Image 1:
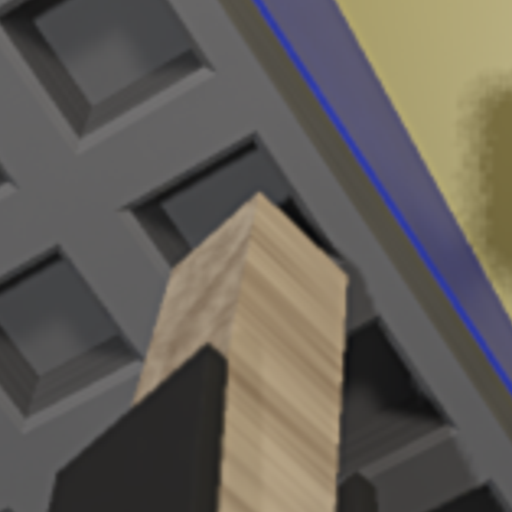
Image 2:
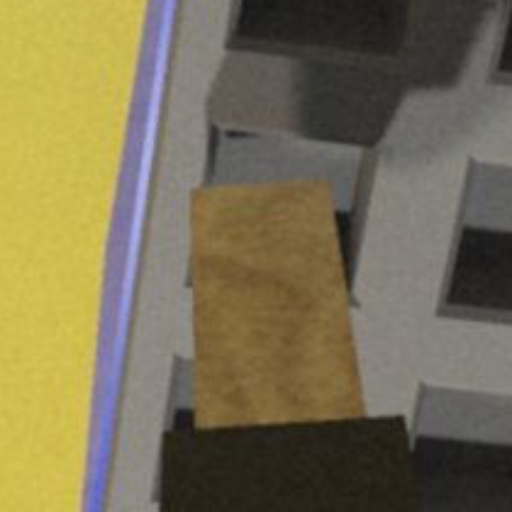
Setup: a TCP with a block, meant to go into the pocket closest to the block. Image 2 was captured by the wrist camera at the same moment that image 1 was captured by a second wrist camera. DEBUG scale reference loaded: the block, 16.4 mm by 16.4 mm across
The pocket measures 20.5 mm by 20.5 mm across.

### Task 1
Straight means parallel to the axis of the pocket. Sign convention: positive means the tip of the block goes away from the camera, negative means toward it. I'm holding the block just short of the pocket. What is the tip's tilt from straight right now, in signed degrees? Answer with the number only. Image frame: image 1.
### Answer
2.5
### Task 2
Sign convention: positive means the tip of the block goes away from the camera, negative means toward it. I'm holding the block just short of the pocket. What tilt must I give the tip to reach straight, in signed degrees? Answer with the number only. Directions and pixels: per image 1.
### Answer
-2.5
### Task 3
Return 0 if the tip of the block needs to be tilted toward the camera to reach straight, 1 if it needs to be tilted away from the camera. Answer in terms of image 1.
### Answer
0
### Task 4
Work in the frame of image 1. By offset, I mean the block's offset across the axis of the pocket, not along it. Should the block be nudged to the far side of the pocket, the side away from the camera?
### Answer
Yes
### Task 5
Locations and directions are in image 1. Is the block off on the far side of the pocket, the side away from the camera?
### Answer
No
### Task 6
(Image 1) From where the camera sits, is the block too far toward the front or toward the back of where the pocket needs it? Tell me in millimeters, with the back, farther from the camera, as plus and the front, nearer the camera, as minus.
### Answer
-1.2 mm
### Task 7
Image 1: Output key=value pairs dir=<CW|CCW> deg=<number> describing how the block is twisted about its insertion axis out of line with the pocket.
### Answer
dir=CCW deg=12.7
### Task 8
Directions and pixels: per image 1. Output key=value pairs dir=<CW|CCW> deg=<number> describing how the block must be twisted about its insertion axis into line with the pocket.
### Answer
dir=CW deg=12.7
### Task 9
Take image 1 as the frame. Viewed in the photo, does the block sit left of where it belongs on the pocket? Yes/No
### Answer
No
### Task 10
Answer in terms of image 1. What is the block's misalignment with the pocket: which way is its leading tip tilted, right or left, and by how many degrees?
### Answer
Right, 1.9 degrees
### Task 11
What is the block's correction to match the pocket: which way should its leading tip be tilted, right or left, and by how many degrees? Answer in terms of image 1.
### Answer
Left, 1.9 degrees
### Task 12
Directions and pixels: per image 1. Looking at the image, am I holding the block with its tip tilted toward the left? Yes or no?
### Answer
No
